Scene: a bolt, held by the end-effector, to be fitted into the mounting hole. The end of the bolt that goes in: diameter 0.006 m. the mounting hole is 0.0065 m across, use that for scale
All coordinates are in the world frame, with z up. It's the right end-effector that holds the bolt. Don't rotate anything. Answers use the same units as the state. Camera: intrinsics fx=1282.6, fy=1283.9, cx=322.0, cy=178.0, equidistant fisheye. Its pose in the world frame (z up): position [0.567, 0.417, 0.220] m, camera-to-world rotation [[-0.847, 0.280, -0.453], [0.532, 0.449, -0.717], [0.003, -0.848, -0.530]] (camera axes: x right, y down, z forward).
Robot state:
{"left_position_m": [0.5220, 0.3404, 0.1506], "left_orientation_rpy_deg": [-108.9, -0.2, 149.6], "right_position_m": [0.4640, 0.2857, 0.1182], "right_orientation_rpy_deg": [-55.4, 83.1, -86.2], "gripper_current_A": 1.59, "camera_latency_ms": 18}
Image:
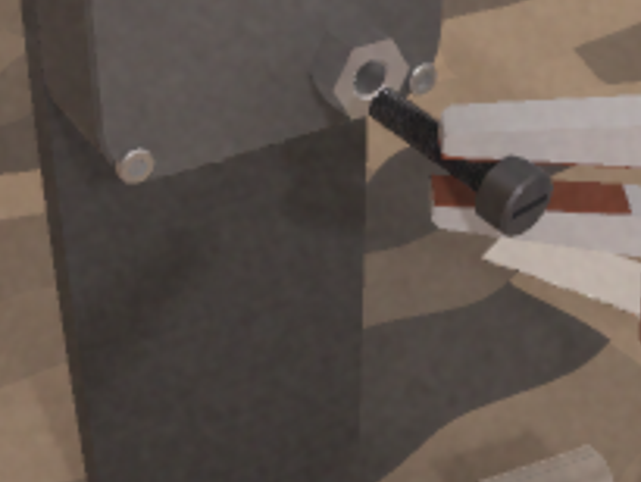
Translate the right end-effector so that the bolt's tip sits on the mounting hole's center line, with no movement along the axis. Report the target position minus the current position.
[-0.0034, 0.0000, -0.0001]
